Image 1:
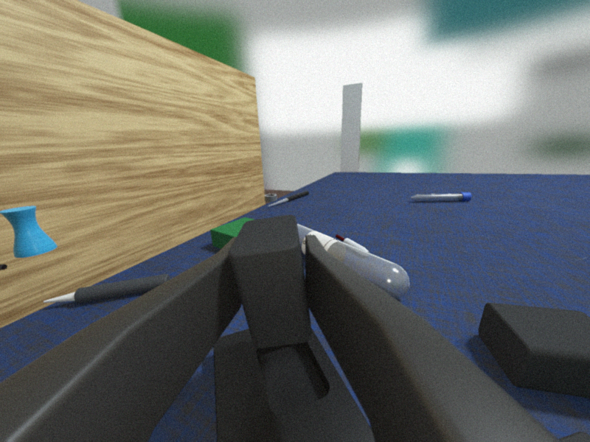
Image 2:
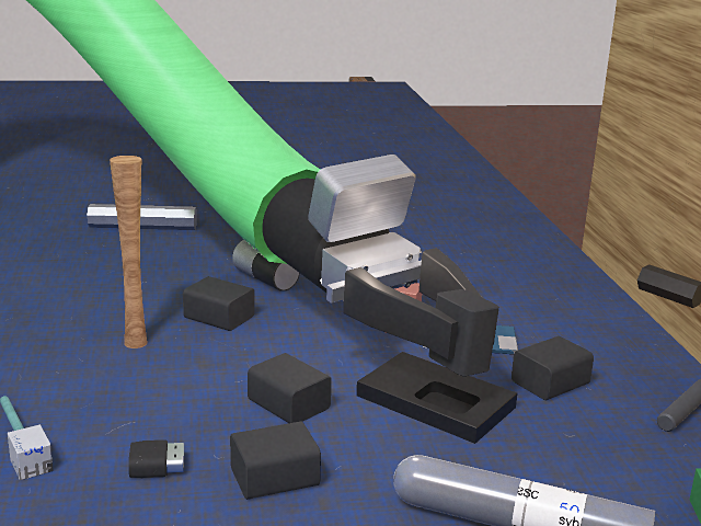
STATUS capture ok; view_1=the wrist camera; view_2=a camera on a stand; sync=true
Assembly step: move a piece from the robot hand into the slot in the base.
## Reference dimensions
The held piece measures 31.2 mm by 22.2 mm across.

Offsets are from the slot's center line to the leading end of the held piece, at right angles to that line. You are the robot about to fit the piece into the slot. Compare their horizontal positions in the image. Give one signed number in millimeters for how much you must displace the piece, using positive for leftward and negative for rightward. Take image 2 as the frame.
+5 mm
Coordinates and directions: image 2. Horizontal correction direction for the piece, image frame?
left
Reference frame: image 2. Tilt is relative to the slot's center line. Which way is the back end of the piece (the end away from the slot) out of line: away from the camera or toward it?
Away from the camera
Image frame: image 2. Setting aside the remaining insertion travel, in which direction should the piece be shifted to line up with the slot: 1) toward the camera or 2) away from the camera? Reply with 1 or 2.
2
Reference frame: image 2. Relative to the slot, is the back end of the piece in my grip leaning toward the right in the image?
Yes
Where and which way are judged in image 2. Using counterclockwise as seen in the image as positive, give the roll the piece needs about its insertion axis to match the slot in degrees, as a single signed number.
19
